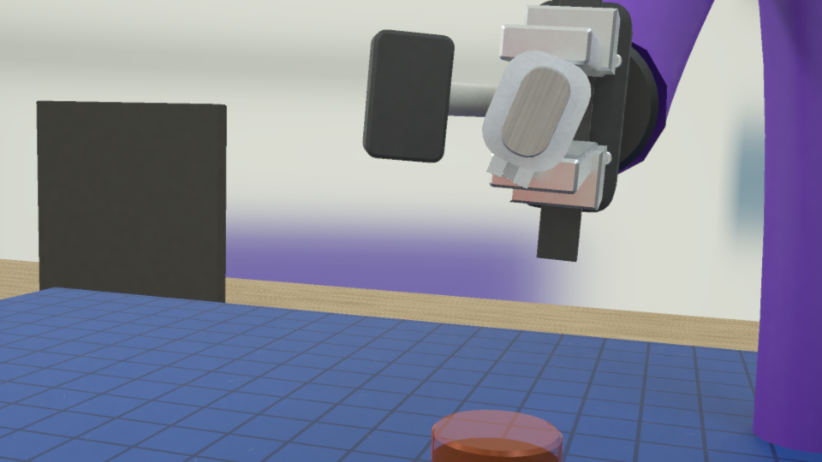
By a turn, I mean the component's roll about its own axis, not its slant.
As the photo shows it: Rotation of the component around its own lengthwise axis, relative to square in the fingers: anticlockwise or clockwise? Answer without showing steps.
Clockwise
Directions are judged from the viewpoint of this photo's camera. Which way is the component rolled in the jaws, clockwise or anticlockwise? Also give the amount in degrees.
Clockwise, 19°
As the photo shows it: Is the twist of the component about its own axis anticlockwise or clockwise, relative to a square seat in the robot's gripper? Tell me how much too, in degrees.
Clockwise, 19°
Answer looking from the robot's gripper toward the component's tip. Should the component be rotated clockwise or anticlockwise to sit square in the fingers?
Clockwise
